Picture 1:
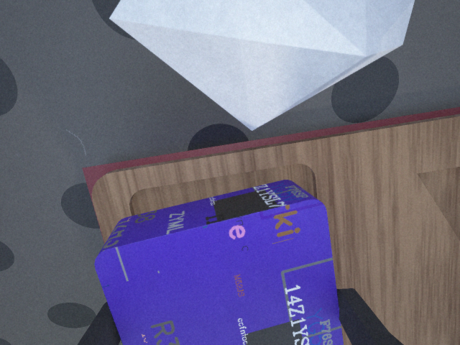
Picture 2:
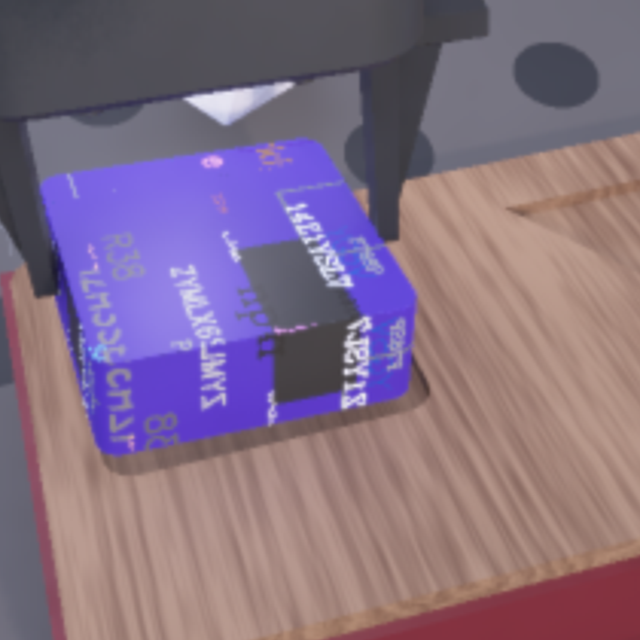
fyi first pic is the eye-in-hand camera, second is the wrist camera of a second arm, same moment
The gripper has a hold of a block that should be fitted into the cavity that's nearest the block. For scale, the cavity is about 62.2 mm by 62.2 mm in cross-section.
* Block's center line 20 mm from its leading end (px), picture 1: (234, 320)
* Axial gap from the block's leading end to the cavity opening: 5.6 mm
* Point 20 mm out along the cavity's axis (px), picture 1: (239, 297)
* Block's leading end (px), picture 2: (218, 324)
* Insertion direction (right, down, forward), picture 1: [-0.06, -0.25, 0.97]
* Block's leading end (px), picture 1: (225, 278)
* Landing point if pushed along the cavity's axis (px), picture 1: (224, 269)
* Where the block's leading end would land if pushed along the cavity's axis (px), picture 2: (221, 346)
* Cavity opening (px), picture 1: (234, 260)
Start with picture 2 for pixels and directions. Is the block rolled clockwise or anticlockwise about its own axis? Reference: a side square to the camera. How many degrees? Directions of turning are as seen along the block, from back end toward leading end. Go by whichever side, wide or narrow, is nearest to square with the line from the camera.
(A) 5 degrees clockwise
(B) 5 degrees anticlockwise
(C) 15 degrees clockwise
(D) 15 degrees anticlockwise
D
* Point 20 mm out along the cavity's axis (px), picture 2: (229, 253)
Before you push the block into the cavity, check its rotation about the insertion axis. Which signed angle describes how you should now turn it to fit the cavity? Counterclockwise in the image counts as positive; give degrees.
-3°
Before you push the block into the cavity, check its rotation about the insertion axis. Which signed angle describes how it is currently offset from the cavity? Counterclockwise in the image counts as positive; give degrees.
+3°
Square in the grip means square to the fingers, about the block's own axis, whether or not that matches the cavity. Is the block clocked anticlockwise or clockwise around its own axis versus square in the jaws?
Anticlockwise
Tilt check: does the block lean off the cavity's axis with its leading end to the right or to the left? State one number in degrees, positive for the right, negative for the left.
-5
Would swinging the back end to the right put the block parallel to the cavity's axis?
No
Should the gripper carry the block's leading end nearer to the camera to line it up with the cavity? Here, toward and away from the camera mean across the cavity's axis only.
No
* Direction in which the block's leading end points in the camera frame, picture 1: [-0.14, -0.23, 0.96]
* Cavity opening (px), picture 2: (236, 332)
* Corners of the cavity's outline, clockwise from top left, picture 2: (62, 270), (340, 213), (439, 404), (106, 482)
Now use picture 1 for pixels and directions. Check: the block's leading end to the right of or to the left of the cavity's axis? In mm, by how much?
Left, 3.7 mm
